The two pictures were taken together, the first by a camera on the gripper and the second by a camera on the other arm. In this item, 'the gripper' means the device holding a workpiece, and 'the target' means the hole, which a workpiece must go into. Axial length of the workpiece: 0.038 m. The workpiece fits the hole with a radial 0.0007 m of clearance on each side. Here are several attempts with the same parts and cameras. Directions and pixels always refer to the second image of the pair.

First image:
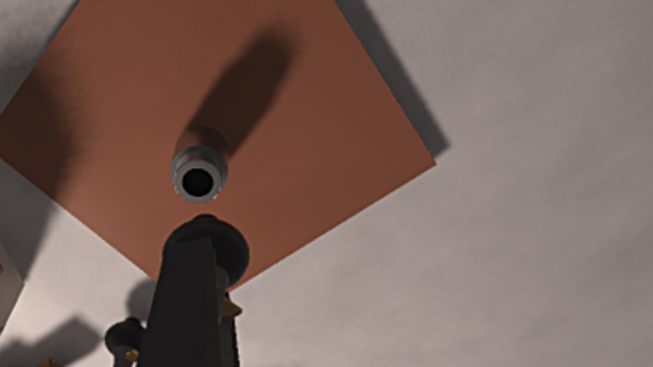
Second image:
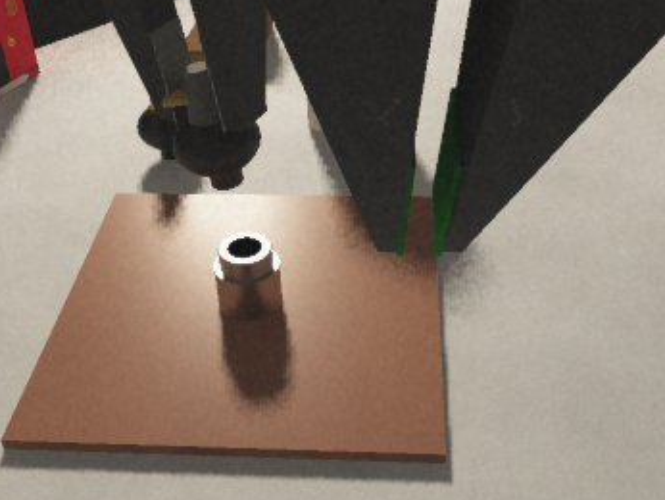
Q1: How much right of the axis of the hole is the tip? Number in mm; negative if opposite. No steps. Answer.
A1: -3
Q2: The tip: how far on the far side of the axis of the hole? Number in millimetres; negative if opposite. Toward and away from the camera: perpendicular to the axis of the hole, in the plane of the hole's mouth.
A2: -4
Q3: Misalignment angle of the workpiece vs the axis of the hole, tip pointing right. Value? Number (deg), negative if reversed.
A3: 7
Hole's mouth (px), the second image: (244, 247)
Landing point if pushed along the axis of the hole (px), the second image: (236, 255)

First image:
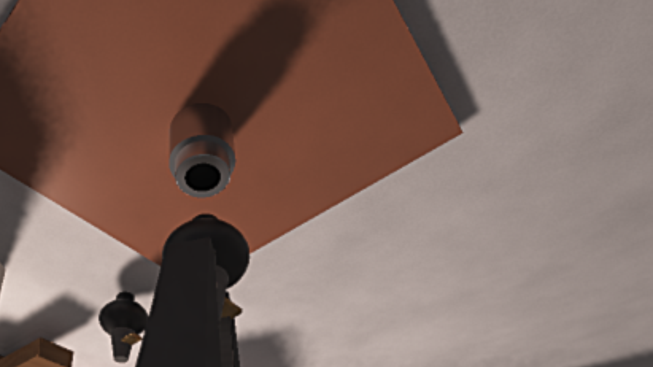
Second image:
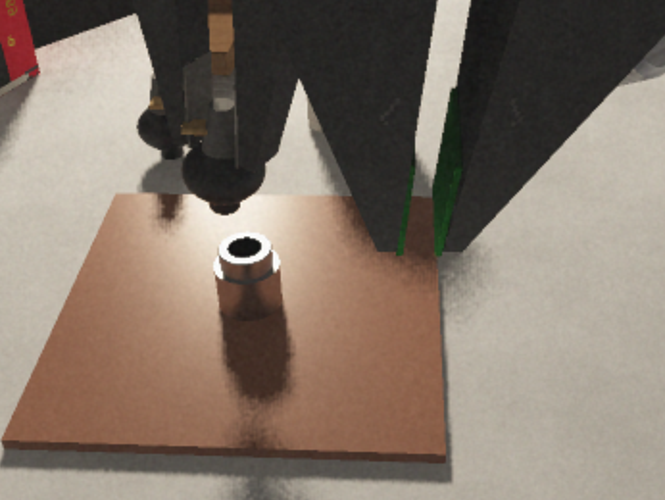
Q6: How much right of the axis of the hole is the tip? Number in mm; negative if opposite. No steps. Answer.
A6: -5
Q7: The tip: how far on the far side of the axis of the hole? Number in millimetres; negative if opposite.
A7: 6
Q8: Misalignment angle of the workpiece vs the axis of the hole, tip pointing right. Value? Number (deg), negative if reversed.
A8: -4
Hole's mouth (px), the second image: (244, 247)
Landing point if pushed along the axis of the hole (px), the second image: (228, 238)
